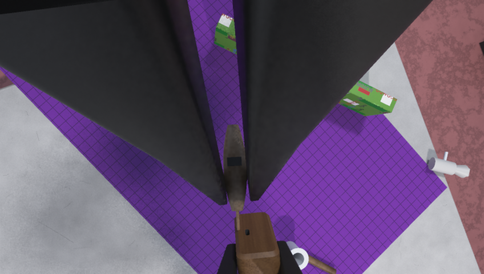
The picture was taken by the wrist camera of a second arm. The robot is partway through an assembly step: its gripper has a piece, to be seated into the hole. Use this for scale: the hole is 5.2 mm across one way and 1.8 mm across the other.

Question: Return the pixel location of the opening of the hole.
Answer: [247, 232]

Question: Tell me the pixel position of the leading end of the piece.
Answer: [238, 229]

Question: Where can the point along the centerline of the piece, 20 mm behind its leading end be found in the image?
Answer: [236, 186]

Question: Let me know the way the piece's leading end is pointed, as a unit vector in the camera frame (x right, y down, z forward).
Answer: [0.05, 1.00, -0.08]

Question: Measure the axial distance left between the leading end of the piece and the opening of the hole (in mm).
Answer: 1 mm

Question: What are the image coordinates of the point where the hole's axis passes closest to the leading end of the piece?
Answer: [247, 229]

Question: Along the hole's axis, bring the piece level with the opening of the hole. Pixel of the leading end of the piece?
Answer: [238, 231]

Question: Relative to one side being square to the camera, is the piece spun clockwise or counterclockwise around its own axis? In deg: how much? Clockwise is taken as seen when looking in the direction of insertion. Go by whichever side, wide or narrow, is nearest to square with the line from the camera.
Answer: Can't tell exactly from this view: probably between 27 deg clockwise and 16 deg counterclockwise. A closer look or another angle would help.

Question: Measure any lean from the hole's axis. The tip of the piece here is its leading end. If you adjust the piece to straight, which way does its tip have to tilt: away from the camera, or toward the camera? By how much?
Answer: Away from the camera, 18 degrees

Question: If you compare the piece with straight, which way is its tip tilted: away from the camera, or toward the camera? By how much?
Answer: Toward the camera, 18 degrees

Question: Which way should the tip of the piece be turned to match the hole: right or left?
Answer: Right

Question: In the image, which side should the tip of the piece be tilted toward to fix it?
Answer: Right

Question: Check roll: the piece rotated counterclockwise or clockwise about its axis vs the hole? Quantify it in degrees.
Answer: Can't tell exactly from this view: somewhere between 33 deg clockwise and 10 deg counterclockwise. I'd look again from closer, or from another side.

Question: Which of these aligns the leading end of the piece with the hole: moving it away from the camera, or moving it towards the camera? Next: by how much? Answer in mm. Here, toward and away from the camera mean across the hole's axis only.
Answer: towards, 1 mm

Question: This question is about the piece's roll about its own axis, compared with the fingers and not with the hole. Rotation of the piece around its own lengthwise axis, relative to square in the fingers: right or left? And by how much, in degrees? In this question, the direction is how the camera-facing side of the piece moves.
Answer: Hard to tell from this view: probably between 24 deg left and 19 deg right. A closer look or another angle would help.

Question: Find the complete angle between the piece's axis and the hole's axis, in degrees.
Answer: 18 deg
